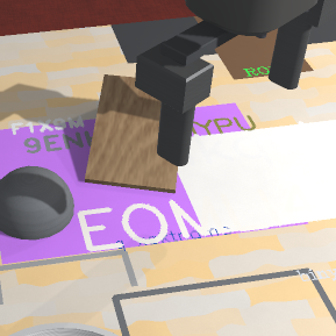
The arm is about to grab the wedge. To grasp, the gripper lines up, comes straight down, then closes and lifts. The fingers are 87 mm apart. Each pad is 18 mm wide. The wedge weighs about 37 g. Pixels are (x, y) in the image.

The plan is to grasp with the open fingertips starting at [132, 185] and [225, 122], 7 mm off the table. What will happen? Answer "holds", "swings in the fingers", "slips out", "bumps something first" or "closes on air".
slips out
